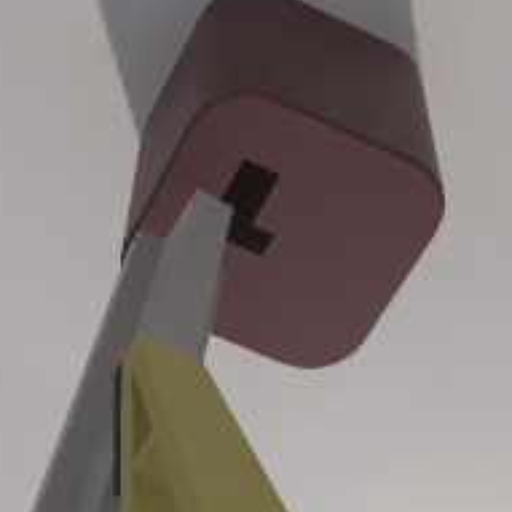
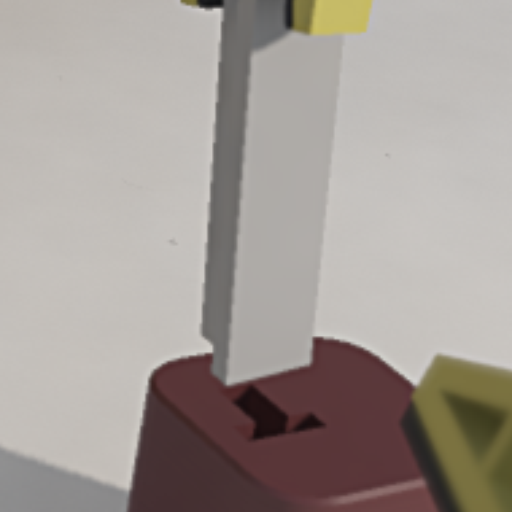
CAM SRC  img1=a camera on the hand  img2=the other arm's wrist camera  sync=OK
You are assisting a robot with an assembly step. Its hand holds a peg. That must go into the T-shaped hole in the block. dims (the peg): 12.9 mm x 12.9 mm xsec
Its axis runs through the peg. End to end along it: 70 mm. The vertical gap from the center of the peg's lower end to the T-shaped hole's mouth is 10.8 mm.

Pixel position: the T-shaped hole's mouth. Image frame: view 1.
(241, 203)

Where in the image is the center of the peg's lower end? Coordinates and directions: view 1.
(192, 234)

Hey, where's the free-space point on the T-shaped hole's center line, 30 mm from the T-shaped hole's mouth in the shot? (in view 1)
(235, 329)

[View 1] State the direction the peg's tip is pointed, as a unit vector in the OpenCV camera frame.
[0.19, -0.42, 0.89]

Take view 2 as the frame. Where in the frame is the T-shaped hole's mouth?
(261, 410)

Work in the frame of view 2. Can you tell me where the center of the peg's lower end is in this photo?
(243, 352)

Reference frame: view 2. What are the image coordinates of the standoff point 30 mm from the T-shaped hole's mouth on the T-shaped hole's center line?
(302, 210)

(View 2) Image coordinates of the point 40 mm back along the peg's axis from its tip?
(266, 66)

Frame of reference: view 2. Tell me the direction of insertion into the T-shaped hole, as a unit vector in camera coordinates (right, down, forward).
[-0.15, 0.84, 0.53]

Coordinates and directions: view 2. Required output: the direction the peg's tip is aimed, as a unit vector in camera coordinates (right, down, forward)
[-0.05, 0.82, 0.56]

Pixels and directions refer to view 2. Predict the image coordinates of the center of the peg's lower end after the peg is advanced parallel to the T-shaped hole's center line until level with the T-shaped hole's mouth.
(229, 422)

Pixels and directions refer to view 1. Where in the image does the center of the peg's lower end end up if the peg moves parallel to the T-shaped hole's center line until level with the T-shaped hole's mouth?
(196, 193)

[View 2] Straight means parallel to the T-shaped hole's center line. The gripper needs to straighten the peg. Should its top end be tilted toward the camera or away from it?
away

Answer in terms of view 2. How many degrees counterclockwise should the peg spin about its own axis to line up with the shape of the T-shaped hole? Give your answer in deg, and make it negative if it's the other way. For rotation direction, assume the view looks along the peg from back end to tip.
3

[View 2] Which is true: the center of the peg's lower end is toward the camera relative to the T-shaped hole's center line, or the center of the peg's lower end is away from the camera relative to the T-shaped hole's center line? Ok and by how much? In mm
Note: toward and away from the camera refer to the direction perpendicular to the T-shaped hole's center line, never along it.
Toward, 5.1 mm

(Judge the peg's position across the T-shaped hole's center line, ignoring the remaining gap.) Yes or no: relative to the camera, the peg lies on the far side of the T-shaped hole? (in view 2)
No
